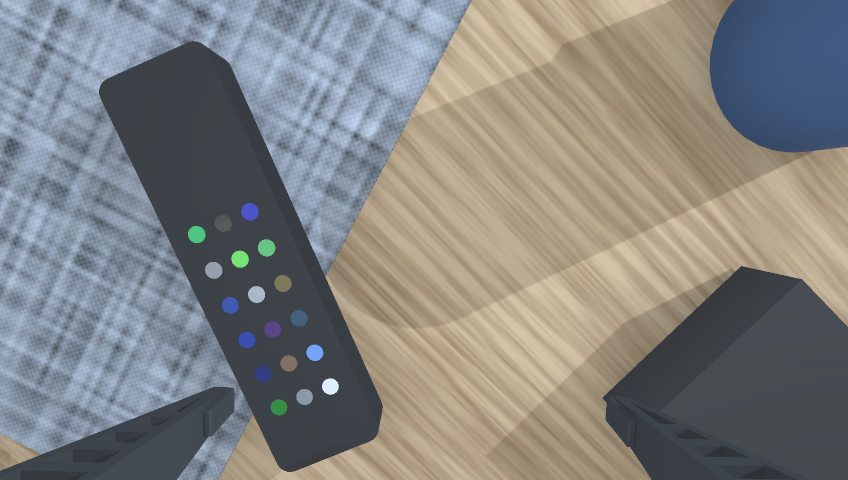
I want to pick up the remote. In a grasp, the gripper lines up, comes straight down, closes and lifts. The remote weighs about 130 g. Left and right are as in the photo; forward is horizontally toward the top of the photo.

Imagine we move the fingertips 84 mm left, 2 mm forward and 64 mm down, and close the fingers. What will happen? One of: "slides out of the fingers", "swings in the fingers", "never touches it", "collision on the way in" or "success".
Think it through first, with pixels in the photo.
Open fingertips: (111, 325) and (356, 331)
Their height above the table: 6 mm
Way in: clear.
The fingers overlap it by 13 mm from their tips.
Width at the pads: 49 mm
Once gripped, the pads press on it about 15° from head-on.
Weight: about 130 g
Center of mass: (253, 264), 32 mm horizontally from the middle of where it's gripped
The pads can hold that.
Answer: success
